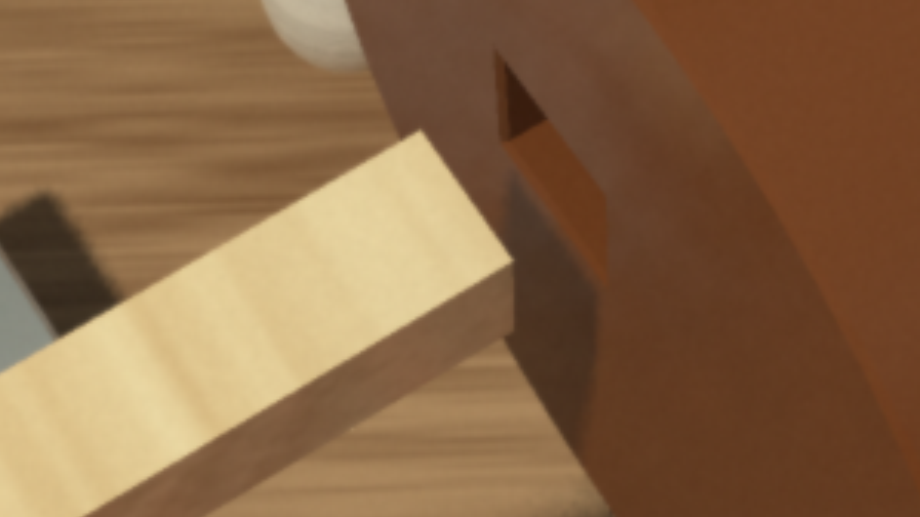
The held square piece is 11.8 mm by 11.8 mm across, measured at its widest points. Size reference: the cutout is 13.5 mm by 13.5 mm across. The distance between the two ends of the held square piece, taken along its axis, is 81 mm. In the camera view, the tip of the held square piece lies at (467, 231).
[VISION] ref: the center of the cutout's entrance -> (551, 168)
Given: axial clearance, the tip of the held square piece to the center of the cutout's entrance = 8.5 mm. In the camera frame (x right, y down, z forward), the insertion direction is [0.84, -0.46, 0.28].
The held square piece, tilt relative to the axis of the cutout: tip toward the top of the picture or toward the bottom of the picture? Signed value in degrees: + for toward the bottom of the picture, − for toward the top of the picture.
0

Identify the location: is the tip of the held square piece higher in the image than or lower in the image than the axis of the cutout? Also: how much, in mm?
0.8 mm lower

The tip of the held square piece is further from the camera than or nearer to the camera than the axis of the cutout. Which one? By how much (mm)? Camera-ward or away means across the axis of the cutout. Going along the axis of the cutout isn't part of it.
4.0 mm nearer

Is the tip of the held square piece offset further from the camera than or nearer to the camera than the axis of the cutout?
Nearer

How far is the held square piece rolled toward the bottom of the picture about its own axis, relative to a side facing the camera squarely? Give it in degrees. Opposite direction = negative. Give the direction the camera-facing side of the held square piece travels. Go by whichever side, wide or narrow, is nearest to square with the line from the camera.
-22

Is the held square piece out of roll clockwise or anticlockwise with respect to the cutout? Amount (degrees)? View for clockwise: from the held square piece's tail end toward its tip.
3° clockwise
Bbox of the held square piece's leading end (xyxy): [420, 130, 513, 331]
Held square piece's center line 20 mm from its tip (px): (222, 376)
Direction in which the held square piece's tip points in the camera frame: [0.84, -0.46, 0.28]
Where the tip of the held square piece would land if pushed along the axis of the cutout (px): (568, 171)
